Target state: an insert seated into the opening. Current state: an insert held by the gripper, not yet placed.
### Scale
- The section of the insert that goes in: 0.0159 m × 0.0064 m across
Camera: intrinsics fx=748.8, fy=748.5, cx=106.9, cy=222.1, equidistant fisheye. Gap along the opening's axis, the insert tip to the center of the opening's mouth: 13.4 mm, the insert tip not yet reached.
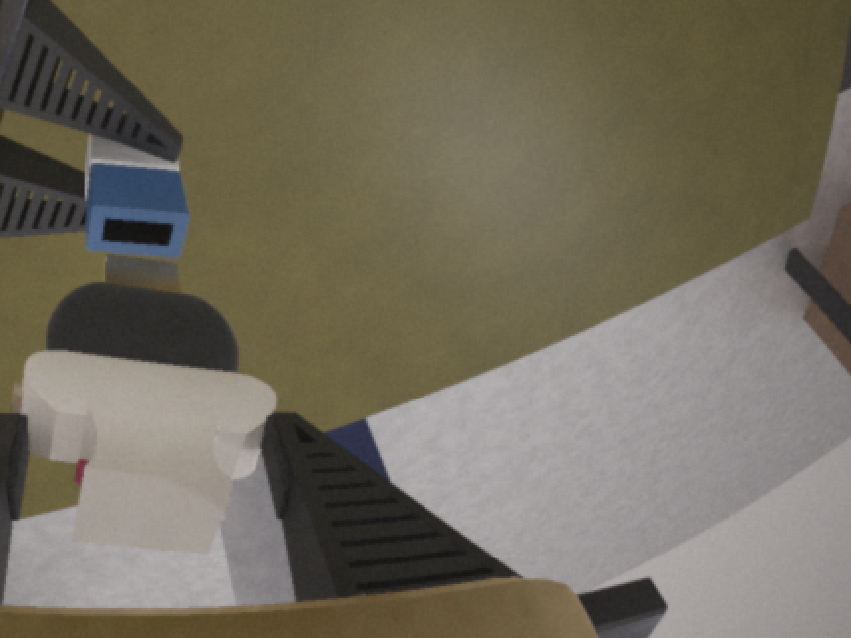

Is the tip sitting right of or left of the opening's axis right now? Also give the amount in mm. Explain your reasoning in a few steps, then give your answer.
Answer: Tip at (139, 270), opening at (137, 232)
Gap along the axis ≈ 13.4 mm
Pushed straight in, it lands at (135, 235)
Its miss has a component of 2.7 px left
Scale that way ≈ 4.17 px/mm
Offset = 2.7 / 4.17 = 0.6 mm
So: 0.6 mm left
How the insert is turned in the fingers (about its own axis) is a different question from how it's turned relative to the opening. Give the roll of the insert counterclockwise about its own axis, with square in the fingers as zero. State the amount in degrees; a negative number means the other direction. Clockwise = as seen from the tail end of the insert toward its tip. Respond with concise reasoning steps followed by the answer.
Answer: Across its tip, its midline runs from (105, 265) to (172, 275)
Square in the fingers, that would run from (105, 270) to (172, 270)
So it's rolled about 9° clockwise
So: -9
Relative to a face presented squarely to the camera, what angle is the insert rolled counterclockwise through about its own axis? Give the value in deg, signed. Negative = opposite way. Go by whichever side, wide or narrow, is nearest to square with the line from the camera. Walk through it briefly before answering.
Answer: Across its tip, its midline runs from (105, 265) to (172, 275)
Square to the camera, that would run from (105, 272) to (172, 268)
So it's rolled about 12° clockwise
So: -12
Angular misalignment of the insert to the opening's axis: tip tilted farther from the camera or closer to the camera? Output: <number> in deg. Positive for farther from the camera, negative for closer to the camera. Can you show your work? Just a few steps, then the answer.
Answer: If it were straight, the insert would be seen about 39° from end-on
It's seen about 27° from end-on
Its tail end leans 39 - 27 = 12° closer to the camera, so its tip points farther from the camera
So: 12
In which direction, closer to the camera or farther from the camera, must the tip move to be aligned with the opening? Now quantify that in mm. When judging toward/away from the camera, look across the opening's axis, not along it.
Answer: 0.8 mm closer
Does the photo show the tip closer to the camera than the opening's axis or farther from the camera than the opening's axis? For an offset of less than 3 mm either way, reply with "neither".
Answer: neither
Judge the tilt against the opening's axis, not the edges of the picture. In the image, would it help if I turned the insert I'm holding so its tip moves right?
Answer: No
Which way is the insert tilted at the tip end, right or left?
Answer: Right
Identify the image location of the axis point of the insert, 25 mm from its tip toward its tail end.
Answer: (141, 328)
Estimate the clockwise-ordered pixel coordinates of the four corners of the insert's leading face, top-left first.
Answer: (107, 253), (174, 263), (169, 286), (103, 277)
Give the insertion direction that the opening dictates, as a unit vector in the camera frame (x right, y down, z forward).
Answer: [-0.04, -0.58, 0.82]
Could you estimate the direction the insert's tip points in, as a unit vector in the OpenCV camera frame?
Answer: [0.02, -0.39, 0.92]
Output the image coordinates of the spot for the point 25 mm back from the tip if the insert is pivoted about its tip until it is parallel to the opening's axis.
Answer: (147, 349)
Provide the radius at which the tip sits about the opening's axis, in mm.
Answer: 1.0
